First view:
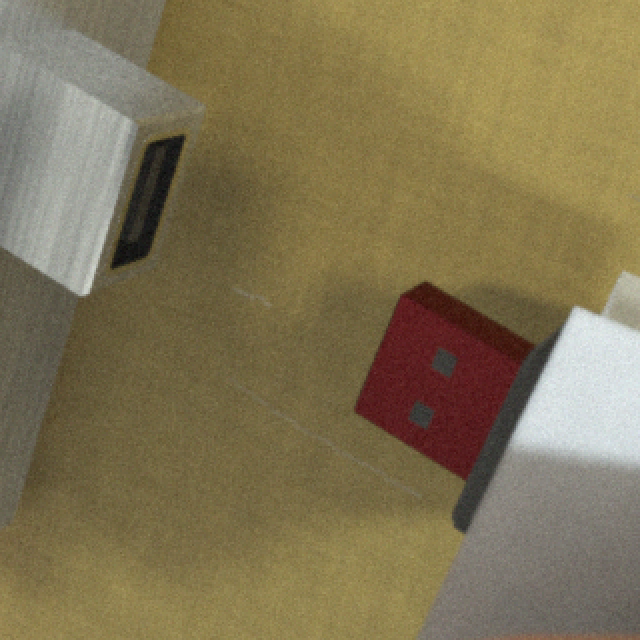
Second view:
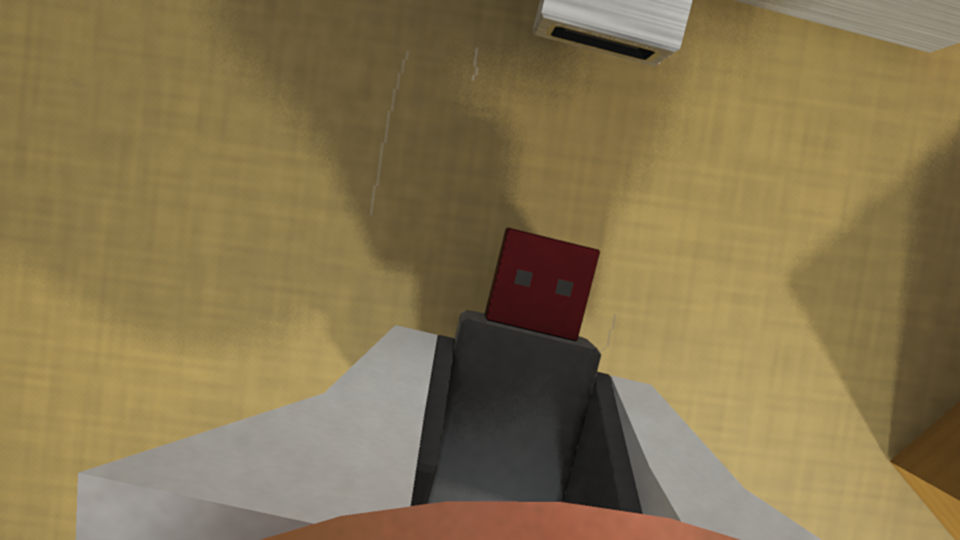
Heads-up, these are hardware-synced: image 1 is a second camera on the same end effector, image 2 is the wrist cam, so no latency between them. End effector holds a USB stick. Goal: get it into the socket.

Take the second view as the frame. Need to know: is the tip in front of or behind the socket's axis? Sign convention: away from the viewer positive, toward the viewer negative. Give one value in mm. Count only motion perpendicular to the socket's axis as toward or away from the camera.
0.3
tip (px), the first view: (387, 345)
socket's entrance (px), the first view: (147, 201)
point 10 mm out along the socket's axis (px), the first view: (240, 257)
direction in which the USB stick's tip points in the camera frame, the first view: [-0.85, -0.49, 0.18]
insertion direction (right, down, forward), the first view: [-0.86, -0.48, 0.18]
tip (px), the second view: (552, 238)
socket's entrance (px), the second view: (602, 43)
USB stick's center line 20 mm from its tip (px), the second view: (514, 388)
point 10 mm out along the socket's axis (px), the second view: (582, 121)
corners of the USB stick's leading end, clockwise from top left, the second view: (505, 226), (508, 227), (601, 250), (594, 248)
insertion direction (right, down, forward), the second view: [0.24, -0.97, -0.06]
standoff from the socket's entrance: 25.1 mm
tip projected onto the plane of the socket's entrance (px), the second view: (600, 43)
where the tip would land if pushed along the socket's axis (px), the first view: (149, 201)
